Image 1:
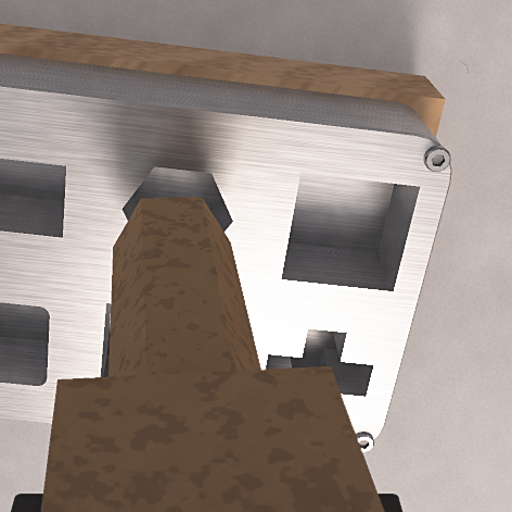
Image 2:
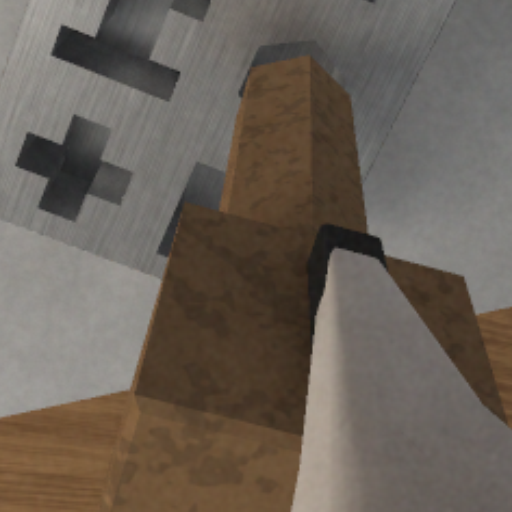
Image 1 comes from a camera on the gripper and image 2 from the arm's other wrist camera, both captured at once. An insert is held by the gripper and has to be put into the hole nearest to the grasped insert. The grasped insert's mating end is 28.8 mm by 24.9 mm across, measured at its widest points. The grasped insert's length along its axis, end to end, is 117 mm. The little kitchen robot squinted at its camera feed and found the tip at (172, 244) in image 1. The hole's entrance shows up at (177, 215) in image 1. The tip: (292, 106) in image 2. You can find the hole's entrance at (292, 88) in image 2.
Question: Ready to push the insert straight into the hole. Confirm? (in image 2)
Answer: No. Swing the insert's back end 2° to the right and 4° nearer to the camera, pivoting on its tip. Twist it 7° clockwise, as seen from its back end. Move the insert 1.0 mm further from the camera. Then push it straight in.
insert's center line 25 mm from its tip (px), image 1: (177, 296)
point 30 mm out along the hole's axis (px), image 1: (173, 269)
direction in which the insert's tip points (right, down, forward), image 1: [-0.08, -0.46, 0.88]
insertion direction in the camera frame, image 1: [0.00, -0.45, 0.89]
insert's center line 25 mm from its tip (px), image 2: (290, 157)
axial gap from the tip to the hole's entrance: 16.2 mm
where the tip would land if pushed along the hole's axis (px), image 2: (291, 84)
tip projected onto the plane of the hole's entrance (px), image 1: (174, 217)

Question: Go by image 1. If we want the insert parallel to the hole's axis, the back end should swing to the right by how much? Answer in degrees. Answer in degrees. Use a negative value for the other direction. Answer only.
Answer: -5

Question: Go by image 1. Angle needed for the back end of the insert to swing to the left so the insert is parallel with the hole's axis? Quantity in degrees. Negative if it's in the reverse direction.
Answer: 5
